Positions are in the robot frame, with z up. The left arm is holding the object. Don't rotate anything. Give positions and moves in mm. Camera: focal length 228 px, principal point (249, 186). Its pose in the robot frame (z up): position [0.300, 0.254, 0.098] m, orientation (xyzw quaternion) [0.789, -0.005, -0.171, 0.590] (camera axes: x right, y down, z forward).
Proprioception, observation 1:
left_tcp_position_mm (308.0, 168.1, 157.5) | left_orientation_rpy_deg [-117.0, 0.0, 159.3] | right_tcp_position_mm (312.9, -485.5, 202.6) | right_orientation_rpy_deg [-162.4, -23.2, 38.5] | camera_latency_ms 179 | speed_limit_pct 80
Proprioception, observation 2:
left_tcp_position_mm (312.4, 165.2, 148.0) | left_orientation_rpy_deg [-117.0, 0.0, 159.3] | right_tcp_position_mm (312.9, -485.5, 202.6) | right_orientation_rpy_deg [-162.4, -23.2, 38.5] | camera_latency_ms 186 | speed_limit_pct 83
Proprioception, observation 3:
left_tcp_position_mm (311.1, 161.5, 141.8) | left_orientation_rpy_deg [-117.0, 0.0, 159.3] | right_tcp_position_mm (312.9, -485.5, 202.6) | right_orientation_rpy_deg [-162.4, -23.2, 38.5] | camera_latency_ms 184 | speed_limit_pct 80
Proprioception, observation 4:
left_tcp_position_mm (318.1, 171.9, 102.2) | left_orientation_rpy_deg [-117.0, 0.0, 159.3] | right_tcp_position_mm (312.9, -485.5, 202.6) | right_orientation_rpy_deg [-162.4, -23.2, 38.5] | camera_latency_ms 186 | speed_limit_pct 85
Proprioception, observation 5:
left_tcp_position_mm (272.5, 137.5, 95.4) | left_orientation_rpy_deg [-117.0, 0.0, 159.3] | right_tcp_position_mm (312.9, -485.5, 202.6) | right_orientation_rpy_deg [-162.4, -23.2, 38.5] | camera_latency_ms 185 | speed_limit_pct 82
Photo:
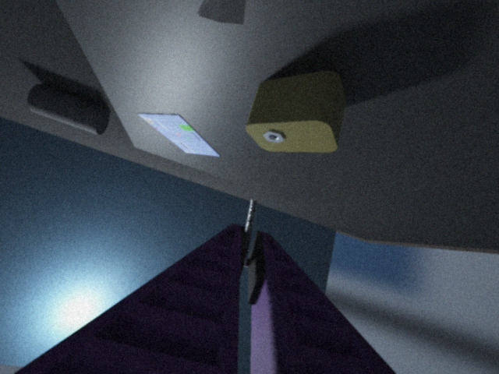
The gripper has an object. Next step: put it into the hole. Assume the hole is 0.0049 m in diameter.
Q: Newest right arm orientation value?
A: [-162.4, -23.2, 38.5]
